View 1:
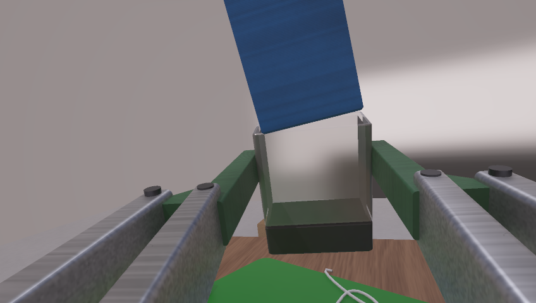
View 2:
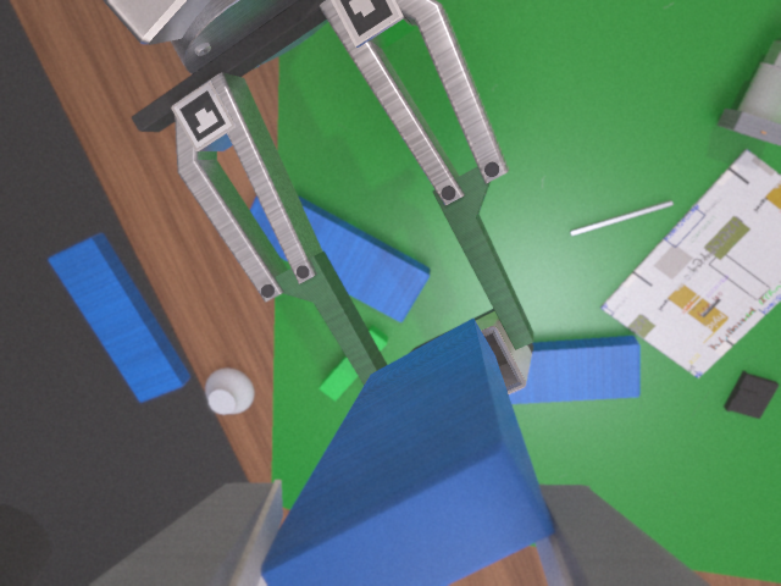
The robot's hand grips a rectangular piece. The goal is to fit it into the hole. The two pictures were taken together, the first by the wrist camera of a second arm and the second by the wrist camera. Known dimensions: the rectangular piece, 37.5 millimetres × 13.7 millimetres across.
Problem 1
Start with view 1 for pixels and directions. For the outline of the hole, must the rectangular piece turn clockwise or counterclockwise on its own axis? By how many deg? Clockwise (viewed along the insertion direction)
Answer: 1 deg clockwise
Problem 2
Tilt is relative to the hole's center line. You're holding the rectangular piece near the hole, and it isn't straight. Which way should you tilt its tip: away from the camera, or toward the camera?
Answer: away
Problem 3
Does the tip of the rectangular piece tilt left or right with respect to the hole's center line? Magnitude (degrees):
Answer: 9 deg right
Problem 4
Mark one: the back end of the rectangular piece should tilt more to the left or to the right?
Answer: right
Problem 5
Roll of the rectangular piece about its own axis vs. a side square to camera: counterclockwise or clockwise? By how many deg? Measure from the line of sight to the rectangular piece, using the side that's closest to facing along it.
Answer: 0 deg
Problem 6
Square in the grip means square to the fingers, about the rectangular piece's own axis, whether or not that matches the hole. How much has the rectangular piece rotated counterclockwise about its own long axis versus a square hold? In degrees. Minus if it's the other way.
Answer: 29
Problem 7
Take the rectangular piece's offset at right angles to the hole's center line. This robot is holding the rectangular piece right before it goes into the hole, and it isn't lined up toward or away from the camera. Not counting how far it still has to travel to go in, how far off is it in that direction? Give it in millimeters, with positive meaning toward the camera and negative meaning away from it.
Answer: +8.6 mm
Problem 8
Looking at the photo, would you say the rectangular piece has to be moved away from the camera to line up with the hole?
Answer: Yes
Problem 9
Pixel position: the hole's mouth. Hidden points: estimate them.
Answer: [309, 121]
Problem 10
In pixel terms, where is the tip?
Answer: [311, 119]
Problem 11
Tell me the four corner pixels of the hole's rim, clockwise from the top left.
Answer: [262, 121], [357, 112], [365, 122], [258, 132]
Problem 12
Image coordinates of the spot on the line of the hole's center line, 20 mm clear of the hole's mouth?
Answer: [306, 72]
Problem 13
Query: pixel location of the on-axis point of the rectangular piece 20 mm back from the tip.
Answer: [298, 67]
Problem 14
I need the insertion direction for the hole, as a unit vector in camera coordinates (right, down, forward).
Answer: [0.12, 0.94, 0.33]
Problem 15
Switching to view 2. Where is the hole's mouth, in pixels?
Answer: [447, 385]
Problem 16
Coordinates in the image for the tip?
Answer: [432, 364]
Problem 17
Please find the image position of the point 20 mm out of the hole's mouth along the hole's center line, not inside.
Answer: [436, 403]
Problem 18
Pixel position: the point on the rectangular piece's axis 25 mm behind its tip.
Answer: [429, 383]
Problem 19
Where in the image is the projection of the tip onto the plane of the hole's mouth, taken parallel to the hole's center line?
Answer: [434, 362]
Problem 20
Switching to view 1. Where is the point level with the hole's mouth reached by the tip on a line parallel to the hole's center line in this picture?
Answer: [311, 127]
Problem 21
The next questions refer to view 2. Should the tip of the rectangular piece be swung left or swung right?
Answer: It should be swung right.
